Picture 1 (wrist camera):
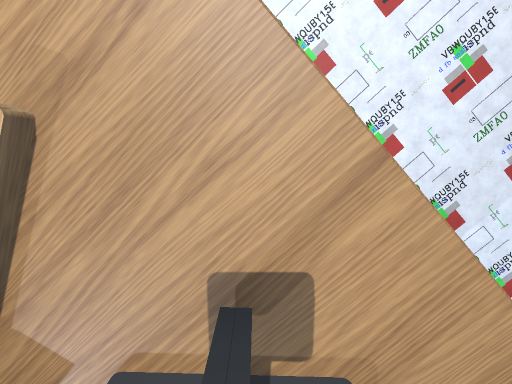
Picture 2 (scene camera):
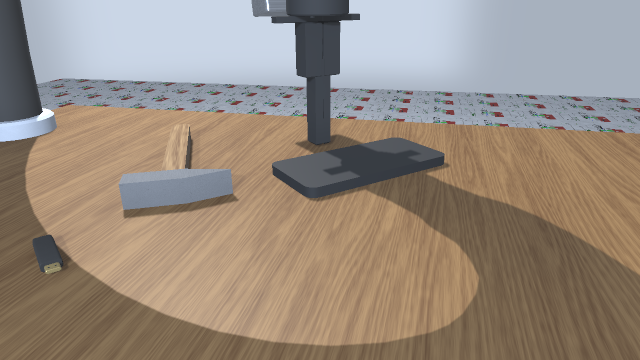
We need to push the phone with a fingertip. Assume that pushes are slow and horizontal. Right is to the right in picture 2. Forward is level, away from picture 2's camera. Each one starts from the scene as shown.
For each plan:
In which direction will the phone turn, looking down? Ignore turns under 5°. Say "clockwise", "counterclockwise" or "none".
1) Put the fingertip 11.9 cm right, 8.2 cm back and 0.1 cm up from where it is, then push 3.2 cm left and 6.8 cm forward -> counterclockwise
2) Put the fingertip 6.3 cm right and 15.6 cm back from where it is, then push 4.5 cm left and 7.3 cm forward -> clockwise
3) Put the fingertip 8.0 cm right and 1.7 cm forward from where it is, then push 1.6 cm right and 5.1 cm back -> clockwise
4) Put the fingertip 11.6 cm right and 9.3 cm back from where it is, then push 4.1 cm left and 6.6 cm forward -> counterclockwise
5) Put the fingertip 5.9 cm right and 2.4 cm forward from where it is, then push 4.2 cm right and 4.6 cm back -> clockwise
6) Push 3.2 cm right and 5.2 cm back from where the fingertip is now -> none
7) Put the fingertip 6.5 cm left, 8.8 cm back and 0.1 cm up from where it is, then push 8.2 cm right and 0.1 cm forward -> counterclockwise
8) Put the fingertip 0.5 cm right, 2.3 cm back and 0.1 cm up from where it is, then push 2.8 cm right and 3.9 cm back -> none
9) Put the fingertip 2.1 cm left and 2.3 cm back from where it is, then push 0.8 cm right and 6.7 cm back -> counterclockwise
